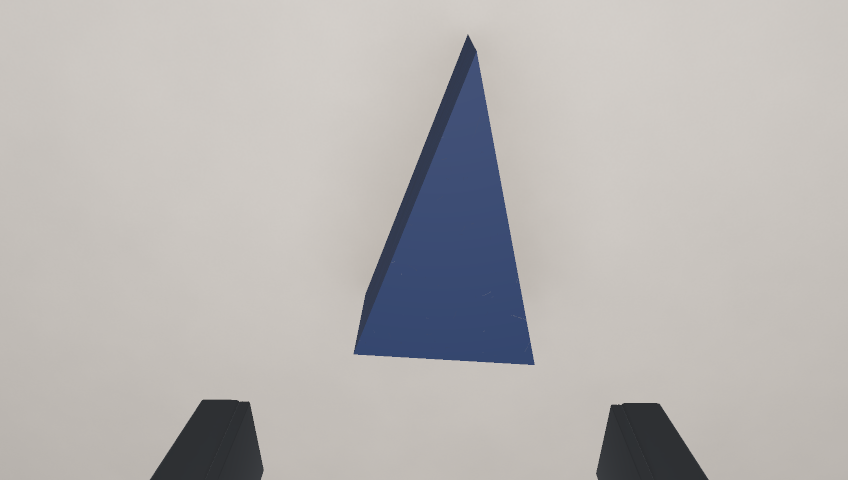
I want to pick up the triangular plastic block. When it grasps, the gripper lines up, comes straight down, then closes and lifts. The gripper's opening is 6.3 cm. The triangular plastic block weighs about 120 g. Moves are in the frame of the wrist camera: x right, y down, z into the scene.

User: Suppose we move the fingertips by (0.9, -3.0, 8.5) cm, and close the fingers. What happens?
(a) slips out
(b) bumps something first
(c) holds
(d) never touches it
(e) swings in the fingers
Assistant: c
